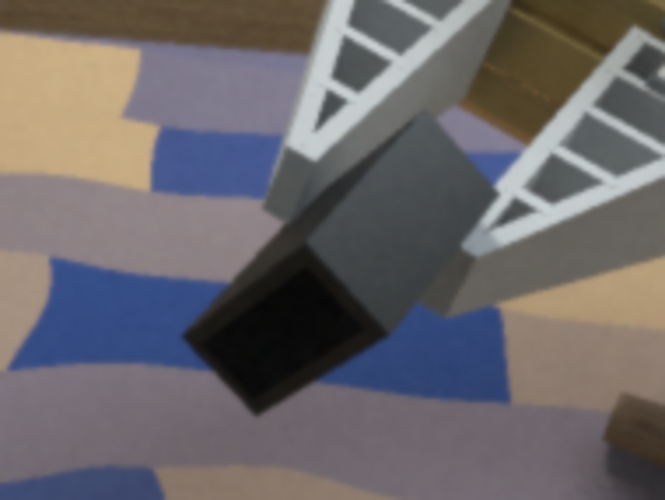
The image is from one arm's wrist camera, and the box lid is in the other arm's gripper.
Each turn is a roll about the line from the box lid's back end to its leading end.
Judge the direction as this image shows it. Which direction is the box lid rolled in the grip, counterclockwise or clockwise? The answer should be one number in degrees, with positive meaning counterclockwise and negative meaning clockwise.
-24
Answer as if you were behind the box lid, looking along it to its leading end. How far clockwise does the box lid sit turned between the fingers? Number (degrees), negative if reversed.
-24
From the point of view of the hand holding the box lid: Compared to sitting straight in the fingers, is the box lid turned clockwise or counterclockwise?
Counterclockwise
